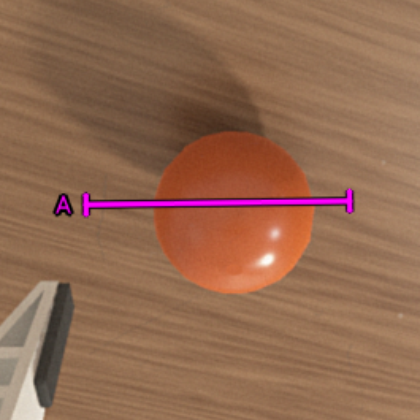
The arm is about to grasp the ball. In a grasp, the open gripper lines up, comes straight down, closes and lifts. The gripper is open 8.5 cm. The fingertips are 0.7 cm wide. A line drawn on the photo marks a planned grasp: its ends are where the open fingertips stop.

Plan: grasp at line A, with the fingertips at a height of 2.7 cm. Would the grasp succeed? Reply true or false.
true
